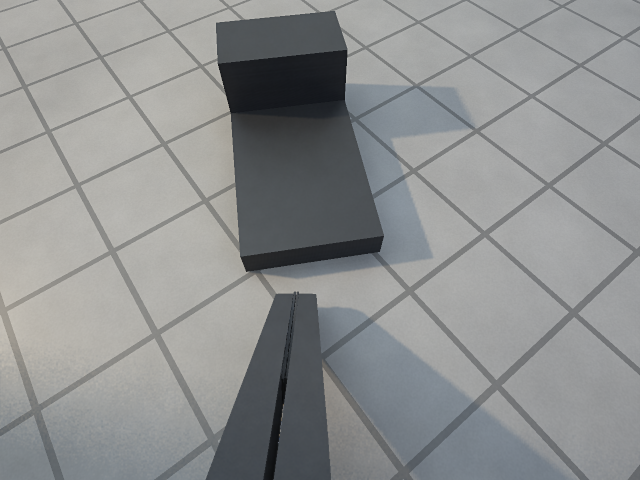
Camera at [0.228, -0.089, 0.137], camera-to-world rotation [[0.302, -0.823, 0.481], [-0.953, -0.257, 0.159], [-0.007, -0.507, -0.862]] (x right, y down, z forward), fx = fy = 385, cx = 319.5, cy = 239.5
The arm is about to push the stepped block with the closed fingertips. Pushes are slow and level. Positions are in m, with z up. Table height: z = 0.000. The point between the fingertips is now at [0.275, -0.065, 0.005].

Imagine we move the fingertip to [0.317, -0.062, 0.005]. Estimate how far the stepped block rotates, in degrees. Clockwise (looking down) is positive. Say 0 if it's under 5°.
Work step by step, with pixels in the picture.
The push goes from [296, 302] to [323, 207].
In the picture, it goes mostly up.
The center of mass is at [290, 120]. Projected to the push's height, it's at [292, 132].
The push's line passes right of the center of mass.
Pushing up, right of the center of mass, turns it counterclockwise.
Answer: -6

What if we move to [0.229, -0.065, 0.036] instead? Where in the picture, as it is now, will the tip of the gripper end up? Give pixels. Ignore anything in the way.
[225, 428]

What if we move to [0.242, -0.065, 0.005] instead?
[264, 392]

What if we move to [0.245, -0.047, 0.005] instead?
[218, 366]

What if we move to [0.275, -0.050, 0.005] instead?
[258, 290]

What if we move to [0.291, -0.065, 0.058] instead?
[305, 173]
